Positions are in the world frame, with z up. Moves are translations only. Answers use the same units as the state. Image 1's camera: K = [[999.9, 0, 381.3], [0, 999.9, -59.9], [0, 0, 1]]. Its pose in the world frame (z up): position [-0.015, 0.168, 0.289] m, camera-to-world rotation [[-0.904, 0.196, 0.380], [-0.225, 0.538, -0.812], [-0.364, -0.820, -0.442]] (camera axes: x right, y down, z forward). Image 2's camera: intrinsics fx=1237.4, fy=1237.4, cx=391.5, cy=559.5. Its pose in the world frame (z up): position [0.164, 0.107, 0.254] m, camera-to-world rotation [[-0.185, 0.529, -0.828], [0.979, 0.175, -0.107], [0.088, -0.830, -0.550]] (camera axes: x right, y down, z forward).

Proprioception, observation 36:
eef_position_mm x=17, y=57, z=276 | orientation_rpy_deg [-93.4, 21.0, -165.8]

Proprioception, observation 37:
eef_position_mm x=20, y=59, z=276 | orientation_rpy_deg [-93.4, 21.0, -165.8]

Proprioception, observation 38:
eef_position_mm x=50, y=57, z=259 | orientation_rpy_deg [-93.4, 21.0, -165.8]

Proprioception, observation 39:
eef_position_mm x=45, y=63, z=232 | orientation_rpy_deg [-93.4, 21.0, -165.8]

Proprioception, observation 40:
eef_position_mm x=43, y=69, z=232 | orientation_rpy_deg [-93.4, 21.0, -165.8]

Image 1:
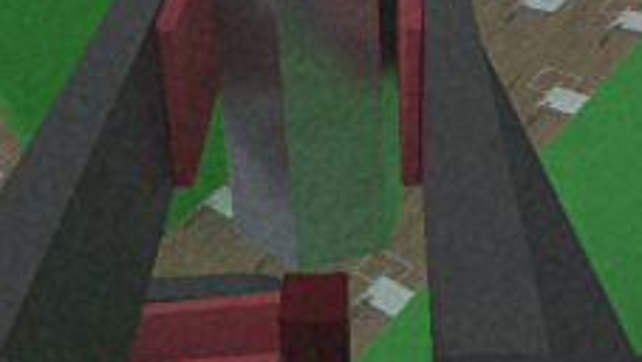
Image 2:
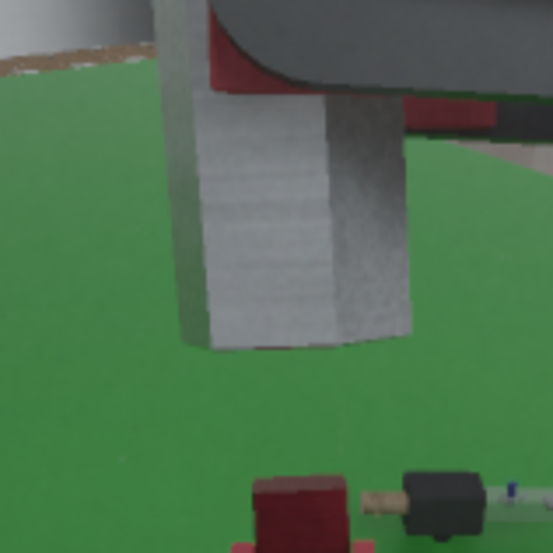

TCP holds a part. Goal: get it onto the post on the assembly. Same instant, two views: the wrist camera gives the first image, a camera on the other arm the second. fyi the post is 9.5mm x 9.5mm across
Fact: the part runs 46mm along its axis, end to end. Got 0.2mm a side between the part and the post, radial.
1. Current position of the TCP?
x=43, y=69, z=232
